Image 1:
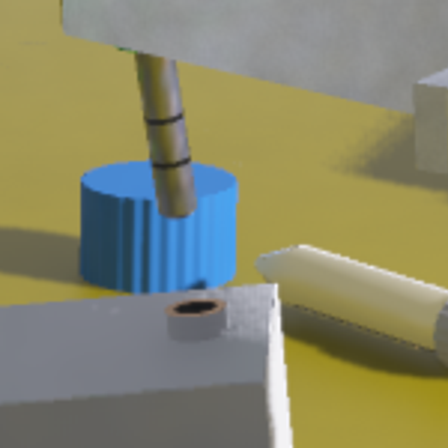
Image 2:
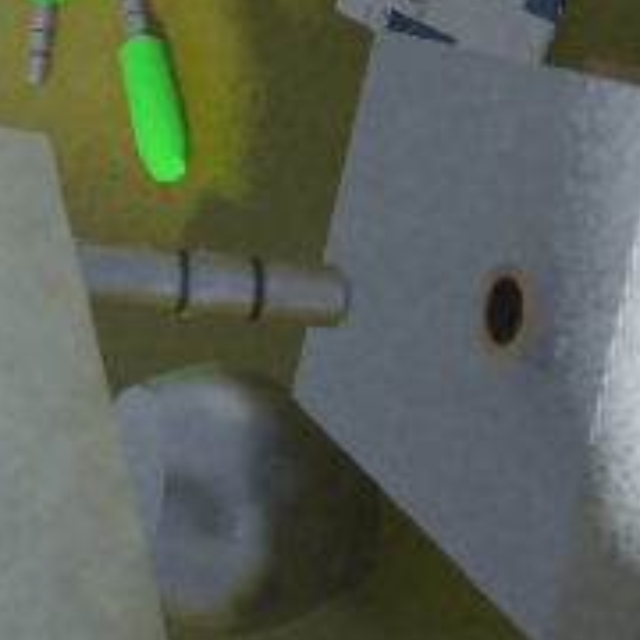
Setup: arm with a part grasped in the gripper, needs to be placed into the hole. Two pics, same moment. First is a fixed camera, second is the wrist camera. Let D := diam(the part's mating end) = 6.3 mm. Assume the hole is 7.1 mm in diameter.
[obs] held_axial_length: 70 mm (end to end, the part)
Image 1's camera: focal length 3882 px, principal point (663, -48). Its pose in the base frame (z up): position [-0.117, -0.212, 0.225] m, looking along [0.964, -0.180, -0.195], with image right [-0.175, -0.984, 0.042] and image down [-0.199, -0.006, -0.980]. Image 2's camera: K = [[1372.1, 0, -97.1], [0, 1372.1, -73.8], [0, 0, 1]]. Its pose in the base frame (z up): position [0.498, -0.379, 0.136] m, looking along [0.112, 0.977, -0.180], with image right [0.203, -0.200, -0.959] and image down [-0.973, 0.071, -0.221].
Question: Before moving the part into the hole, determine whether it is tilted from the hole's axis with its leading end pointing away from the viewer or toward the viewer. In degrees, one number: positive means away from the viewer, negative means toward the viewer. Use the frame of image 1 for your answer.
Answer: 7

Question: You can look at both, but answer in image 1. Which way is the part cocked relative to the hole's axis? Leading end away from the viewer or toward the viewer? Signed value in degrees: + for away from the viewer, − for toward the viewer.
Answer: 7
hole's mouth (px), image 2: (504, 310)
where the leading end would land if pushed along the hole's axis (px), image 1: (188, 312)
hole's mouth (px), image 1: (195, 307)

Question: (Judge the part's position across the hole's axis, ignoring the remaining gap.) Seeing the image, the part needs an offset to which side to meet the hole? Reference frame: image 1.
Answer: The right

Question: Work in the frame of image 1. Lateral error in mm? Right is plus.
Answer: -1 mm

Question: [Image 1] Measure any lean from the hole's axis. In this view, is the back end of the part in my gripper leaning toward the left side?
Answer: Yes
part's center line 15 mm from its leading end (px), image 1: (165, 126)
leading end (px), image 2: (342, 296)
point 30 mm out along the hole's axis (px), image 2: (223, 249)
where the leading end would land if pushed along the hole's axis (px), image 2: (494, 329)
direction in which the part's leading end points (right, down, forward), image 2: [0.99, 0.10, 0.03]
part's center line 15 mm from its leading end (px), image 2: (197, 282)
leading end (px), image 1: (178, 213)

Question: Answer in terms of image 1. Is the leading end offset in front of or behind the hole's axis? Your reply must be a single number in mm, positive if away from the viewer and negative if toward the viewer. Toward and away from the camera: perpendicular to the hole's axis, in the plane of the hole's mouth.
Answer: -2

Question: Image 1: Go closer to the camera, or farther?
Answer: Farther.
